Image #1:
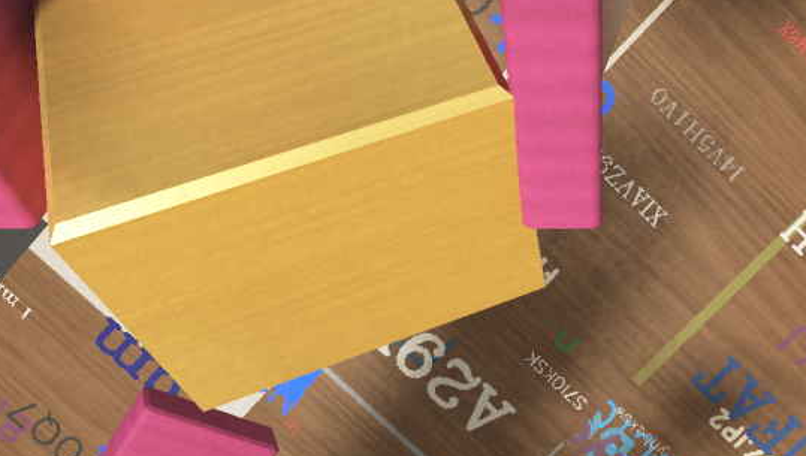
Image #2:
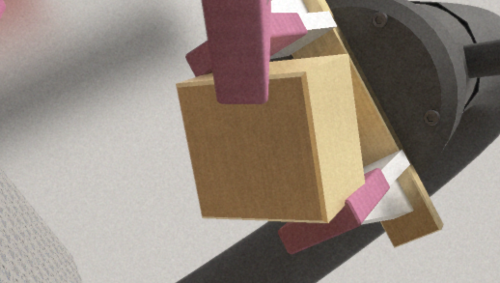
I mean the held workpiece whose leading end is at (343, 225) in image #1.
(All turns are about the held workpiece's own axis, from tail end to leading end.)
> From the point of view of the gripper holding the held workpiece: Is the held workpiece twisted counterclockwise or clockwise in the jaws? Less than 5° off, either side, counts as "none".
counterclockwise
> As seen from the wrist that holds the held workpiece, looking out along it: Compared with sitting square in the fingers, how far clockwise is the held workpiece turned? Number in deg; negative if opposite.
-23
